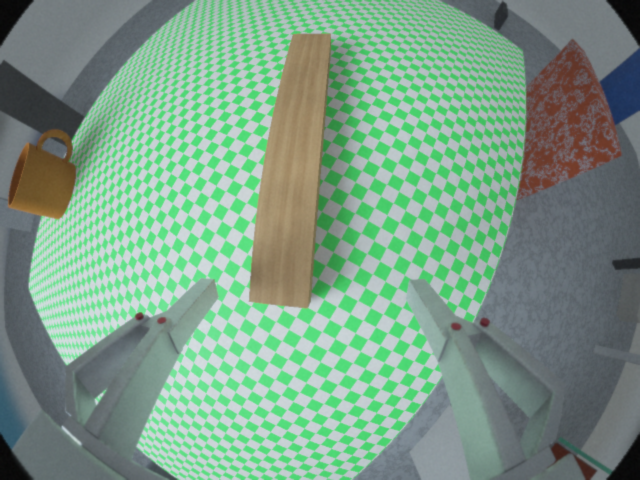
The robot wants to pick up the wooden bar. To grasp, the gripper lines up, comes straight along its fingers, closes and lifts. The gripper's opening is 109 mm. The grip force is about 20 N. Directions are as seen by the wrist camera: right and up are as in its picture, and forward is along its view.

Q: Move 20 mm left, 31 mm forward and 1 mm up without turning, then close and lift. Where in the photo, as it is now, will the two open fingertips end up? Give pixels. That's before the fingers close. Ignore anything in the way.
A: (211, 277) and (363, 279)

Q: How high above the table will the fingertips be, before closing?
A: 7 mm

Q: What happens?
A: It's held firmly, and lifts cleanly.

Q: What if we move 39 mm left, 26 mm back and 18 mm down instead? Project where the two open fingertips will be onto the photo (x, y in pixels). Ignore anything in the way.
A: (143, 322) and (341, 344)

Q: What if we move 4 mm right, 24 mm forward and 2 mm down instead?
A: (236, 284) and (399, 285)
